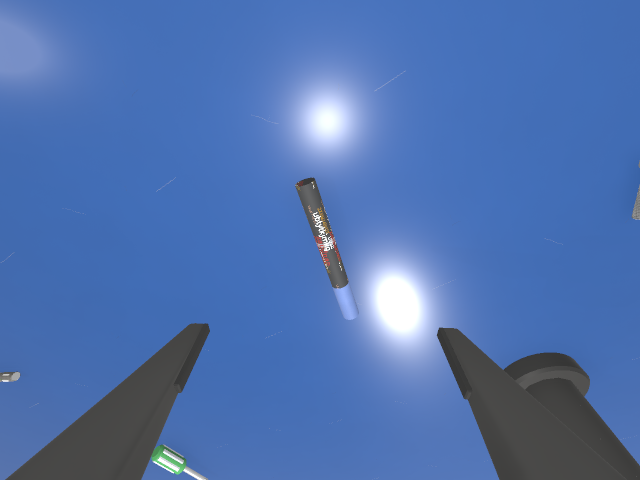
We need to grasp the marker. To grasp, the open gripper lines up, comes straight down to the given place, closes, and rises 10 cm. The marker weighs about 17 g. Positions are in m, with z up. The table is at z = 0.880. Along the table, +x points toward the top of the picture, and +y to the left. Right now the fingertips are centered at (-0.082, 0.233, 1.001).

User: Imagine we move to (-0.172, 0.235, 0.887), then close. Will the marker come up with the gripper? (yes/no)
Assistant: yes

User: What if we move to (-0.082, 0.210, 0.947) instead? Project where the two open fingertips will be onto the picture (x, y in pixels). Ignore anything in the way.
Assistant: (276, 262) and (445, 265)

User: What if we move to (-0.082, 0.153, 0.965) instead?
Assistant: (370, 281) and (558, 284)

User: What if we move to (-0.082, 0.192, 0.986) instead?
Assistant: (299, 306) and (508, 309)
